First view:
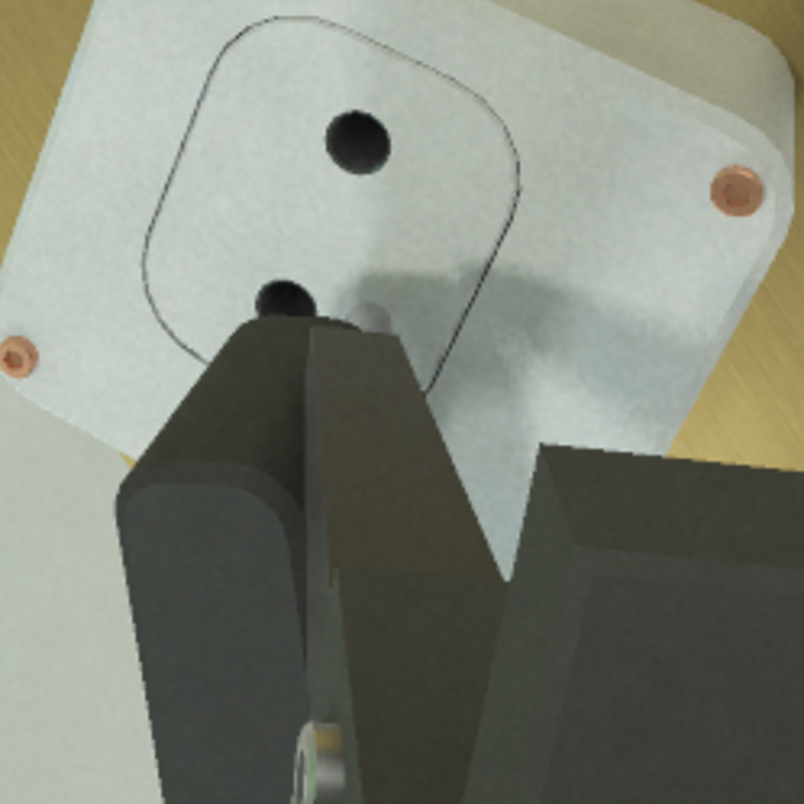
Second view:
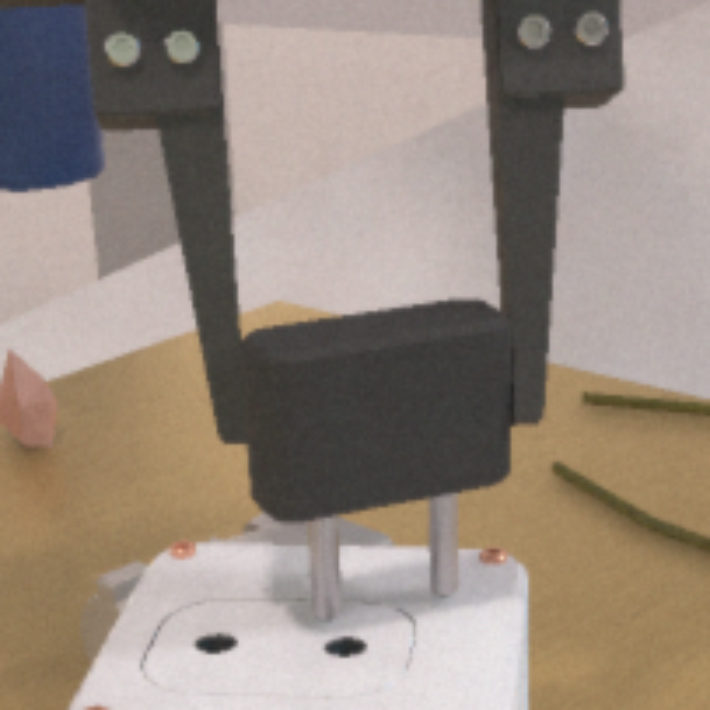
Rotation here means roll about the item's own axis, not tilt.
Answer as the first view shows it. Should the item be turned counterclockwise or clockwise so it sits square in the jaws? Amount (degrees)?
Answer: 16° clockwise
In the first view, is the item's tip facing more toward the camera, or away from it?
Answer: Away
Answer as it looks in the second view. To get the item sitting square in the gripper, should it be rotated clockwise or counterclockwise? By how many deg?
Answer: 16° clockwise
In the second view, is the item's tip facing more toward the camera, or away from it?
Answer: Away
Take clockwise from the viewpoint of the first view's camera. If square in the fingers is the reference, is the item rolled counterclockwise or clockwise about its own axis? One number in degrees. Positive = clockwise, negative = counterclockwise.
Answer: -16
